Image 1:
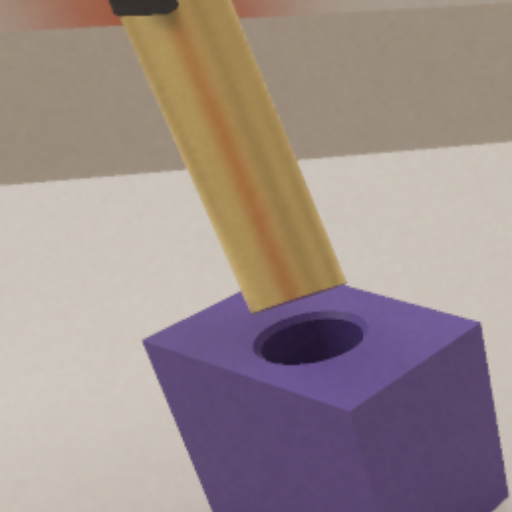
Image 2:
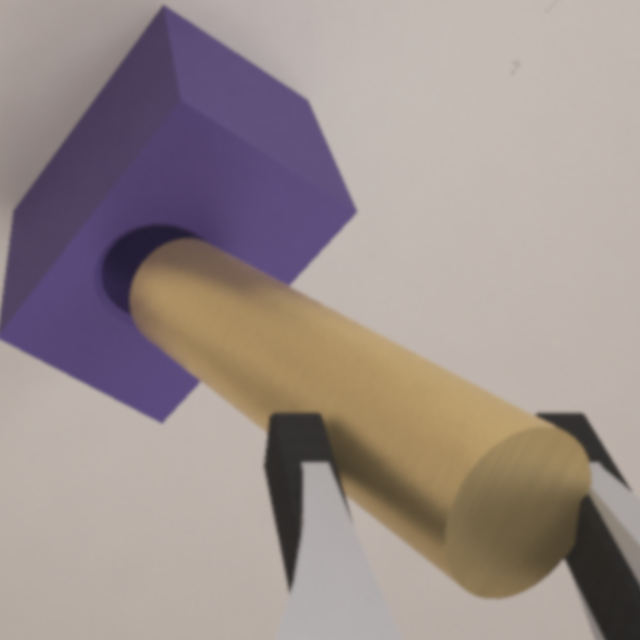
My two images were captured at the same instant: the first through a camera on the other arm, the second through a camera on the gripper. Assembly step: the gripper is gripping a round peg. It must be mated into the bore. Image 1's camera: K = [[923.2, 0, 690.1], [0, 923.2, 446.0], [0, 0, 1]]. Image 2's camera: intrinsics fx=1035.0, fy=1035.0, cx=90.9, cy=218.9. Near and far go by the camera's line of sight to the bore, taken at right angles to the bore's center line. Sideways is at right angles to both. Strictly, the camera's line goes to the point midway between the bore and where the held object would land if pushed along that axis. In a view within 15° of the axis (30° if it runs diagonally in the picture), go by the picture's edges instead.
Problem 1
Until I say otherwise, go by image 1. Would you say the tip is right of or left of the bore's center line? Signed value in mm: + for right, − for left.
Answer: -0.1

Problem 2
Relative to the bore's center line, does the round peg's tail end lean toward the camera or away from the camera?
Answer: away

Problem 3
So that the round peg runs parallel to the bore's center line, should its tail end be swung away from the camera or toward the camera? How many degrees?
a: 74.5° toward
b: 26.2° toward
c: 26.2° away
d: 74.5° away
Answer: b

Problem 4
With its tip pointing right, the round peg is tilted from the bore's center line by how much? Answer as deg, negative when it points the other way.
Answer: +6.9

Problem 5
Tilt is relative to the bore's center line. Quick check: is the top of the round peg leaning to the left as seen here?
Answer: Yes.

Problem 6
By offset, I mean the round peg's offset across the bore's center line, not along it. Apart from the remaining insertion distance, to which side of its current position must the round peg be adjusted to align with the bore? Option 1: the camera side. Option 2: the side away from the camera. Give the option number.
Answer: 1

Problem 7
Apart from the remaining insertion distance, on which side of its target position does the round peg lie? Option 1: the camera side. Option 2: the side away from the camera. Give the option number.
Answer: 2
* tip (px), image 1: (300, 298)
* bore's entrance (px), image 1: (311, 336)
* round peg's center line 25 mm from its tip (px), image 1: (247, 174)
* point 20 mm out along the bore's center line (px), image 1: (284, 243)
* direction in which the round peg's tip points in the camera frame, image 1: [0.31, 0.92, 0.24]
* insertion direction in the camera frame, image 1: [0.01, 0.81, 0.59]
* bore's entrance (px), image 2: (157, 278)
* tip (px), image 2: (181, 293)
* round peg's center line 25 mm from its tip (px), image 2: (258, 343)
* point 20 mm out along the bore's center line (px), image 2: (164, 348)
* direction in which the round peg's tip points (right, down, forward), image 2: [-0.37, -0.23, 0.90]
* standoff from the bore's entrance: 6.7 mm
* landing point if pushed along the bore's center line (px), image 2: (178, 271)
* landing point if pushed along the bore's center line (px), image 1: (308, 328)

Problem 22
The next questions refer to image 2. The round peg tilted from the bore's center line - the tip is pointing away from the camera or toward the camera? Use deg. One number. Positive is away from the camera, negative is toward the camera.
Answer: +13.2

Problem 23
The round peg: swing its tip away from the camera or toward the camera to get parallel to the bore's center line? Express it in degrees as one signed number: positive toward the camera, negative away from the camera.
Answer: +13.2

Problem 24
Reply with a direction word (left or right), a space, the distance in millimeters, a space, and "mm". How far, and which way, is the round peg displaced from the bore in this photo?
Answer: right 3.8 mm

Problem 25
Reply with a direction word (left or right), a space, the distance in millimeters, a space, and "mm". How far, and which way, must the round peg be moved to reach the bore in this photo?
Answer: left 3.8 mm

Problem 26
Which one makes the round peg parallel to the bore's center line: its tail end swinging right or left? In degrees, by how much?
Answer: 23.8° left

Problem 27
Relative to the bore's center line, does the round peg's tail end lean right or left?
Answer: right
